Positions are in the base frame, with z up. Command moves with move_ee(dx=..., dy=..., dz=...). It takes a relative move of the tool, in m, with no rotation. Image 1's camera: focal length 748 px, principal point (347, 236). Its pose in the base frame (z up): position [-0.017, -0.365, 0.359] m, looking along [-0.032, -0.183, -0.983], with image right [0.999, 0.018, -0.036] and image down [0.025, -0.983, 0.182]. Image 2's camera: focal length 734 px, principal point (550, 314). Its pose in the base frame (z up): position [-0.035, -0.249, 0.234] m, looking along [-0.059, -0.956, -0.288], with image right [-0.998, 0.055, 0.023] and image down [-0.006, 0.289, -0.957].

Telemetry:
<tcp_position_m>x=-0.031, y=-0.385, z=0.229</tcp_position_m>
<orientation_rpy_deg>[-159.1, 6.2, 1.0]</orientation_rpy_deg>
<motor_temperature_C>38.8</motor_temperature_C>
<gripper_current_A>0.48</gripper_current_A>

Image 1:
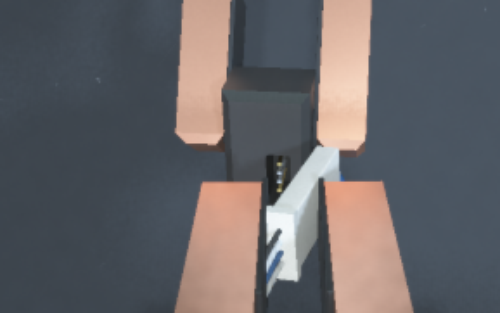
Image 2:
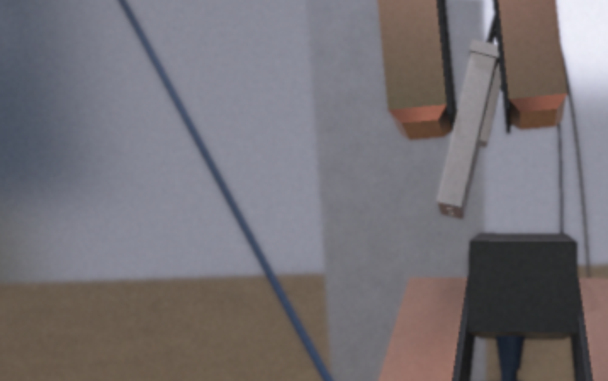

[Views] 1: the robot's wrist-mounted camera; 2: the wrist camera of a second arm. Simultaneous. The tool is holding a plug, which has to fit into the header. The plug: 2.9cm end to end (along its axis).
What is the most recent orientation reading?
[-159.1, 6.2, 1.0]
